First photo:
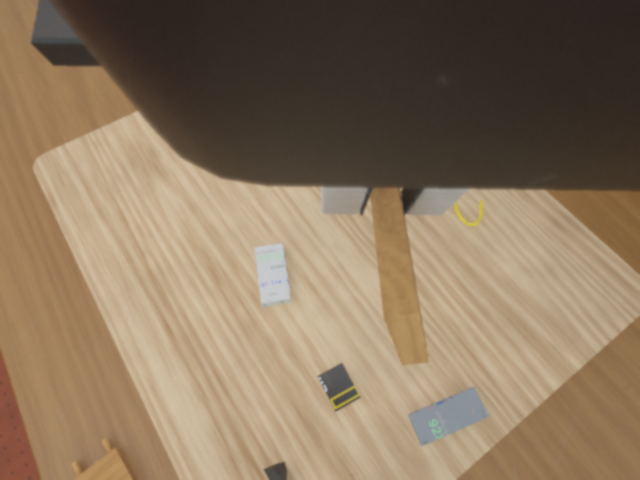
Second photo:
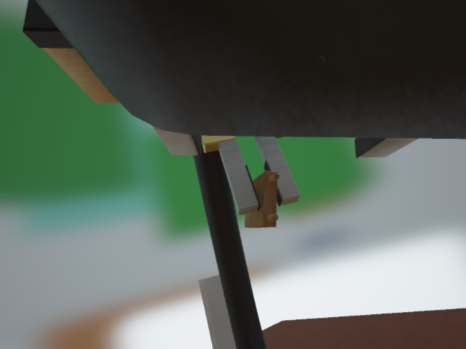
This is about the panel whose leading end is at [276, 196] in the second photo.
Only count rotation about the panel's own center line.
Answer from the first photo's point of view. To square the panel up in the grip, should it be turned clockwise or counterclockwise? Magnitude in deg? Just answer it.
17° clockwise

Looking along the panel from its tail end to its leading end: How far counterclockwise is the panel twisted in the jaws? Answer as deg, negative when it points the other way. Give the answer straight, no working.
+17
